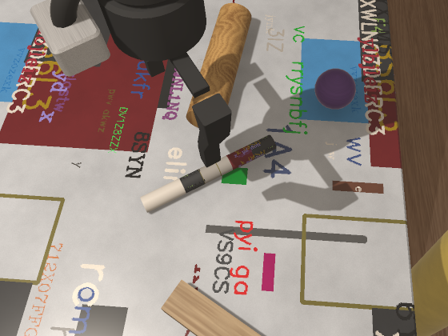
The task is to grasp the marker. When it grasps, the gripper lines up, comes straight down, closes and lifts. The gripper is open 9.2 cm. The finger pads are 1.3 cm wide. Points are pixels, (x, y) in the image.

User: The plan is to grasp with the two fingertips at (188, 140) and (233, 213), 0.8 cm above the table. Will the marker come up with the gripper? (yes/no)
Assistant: yes
